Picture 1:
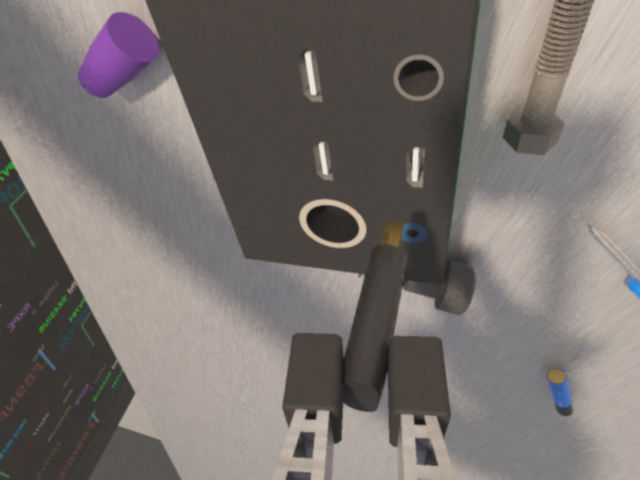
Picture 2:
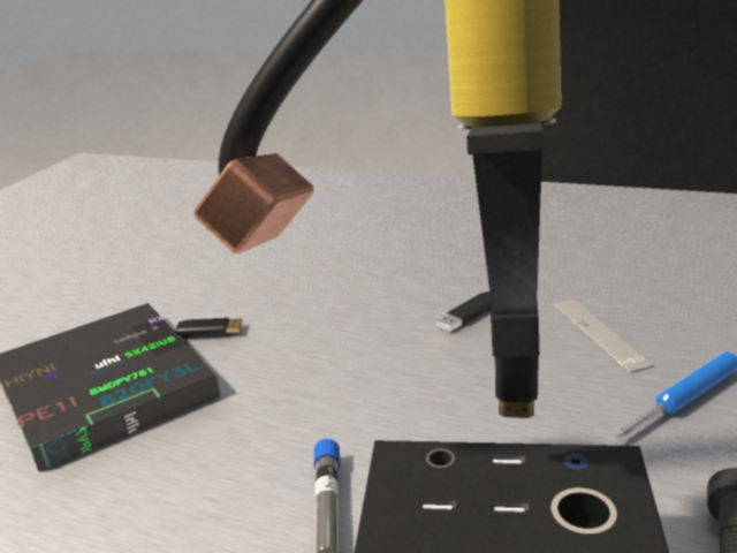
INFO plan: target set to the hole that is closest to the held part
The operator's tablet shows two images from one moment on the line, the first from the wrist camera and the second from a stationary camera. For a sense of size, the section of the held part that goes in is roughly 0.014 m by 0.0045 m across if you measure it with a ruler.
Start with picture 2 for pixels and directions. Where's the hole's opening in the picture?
[507, 459]

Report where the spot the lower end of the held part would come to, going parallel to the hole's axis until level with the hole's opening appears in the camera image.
[515, 463]

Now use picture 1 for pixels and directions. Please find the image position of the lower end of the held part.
[393, 238]

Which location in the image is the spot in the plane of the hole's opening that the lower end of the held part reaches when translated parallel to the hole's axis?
[406, 176]

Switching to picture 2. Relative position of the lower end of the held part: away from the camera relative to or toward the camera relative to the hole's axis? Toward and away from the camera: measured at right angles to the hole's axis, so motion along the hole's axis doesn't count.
toward

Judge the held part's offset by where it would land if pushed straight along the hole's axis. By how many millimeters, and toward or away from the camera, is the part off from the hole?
2.2 mm toward the camera.

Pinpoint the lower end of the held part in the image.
[516, 414]

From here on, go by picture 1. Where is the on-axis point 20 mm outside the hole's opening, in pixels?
[405, 216]

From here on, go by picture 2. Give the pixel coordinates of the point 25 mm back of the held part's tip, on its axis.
[516, 362]

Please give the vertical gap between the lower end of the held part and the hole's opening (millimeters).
25.1 mm

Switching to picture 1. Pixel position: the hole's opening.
[414, 168]

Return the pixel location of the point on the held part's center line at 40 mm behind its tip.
[362, 381]

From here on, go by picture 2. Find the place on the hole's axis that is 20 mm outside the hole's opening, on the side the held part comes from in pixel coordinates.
[507, 421]

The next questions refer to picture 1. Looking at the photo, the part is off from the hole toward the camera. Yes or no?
No
